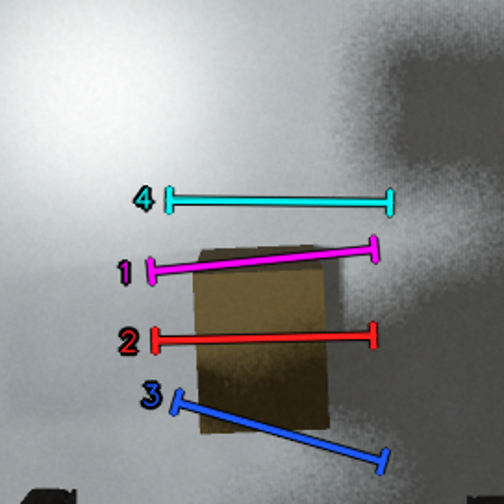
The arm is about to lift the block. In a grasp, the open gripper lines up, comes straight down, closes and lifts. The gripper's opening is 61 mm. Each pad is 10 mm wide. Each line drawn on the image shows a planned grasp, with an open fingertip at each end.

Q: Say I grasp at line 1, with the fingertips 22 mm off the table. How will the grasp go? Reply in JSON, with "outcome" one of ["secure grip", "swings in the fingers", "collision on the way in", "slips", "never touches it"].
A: {"outcome": "secure grip"}
